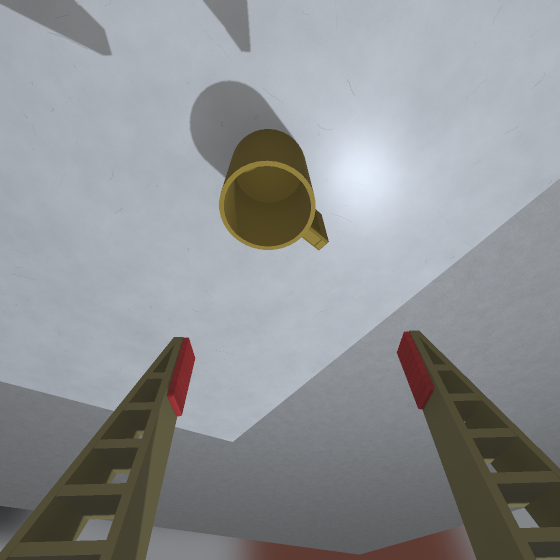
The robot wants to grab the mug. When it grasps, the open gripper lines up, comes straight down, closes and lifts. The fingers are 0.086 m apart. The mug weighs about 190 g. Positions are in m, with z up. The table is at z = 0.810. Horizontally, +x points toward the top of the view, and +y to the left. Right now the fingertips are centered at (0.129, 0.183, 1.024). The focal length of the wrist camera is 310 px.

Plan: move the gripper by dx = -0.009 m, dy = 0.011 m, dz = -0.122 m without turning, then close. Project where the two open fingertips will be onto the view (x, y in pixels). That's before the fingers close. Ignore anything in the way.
(212, 223) and (329, 220)

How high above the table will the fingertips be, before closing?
0.092 m

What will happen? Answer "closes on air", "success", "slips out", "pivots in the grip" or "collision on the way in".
closes on air

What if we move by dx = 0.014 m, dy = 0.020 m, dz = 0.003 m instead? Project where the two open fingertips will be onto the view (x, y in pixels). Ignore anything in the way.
(130, 332) and (358, 325)

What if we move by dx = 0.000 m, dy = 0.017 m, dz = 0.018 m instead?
(135, 386) and (368, 379)

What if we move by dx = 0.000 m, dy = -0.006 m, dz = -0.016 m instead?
(212, 319) and (402, 314)

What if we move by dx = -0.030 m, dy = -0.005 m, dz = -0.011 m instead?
(217, 367) and (387, 362)
